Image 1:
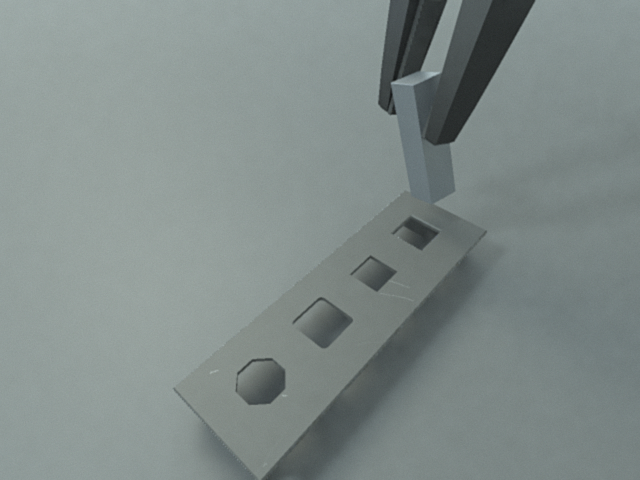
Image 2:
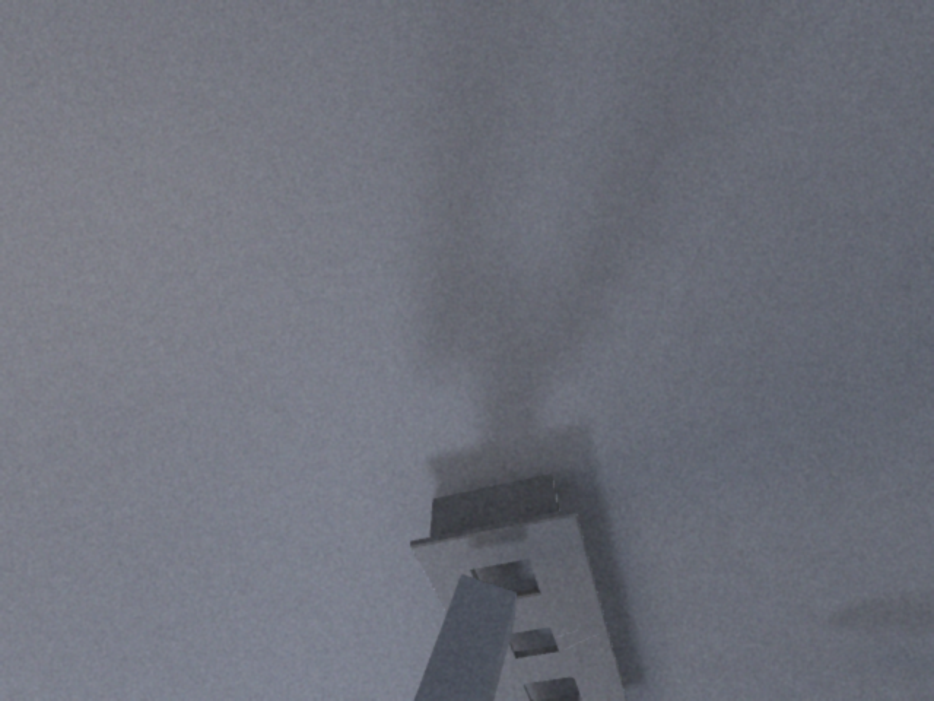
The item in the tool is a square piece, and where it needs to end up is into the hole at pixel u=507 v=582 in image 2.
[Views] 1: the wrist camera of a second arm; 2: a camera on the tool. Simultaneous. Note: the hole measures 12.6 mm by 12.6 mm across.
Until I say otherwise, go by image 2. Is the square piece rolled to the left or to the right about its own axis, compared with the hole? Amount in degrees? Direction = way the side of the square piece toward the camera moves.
right, 16.5°
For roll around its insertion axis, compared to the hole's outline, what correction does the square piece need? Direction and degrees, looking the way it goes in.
Counterclockwise 16.5°
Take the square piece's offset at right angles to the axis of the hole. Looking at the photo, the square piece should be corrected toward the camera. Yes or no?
No
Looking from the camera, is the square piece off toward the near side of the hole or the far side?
Near side
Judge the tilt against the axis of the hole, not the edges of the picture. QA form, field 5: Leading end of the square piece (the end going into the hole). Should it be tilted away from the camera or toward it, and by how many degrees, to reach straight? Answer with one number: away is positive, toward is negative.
3.4°
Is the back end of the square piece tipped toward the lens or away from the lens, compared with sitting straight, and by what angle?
Away from the lens, 3.4°
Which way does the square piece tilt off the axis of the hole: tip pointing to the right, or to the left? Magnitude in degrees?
right, 19.4°
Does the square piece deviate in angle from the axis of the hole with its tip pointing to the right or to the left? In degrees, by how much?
right, 19.4°
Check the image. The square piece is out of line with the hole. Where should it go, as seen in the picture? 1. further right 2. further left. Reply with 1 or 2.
1
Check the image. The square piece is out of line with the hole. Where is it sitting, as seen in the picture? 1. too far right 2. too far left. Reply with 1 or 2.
2
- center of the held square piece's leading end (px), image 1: [433, 194]
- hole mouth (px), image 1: [416, 232]
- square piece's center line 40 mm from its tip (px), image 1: [416, 82]
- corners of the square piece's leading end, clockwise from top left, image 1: [411, 196], [434, 184], [455, 191], [431, 205]
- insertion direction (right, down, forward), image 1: [0.03, 0.69, 0.72]
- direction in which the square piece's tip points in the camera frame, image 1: [0.26, 0.82, 0.50]
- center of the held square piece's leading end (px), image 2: [488, 597]
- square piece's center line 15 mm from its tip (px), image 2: [462, 679]
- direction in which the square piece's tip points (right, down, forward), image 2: [0.33, -0.54, 0.77]
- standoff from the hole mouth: 10 mm
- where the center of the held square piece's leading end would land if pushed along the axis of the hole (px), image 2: [487, 553]
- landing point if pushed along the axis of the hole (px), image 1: [429, 214]
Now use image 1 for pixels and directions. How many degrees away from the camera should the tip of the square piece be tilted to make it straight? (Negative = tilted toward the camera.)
9.9°
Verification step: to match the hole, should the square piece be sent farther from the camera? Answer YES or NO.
NO
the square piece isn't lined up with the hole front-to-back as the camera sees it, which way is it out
back, away from the camera
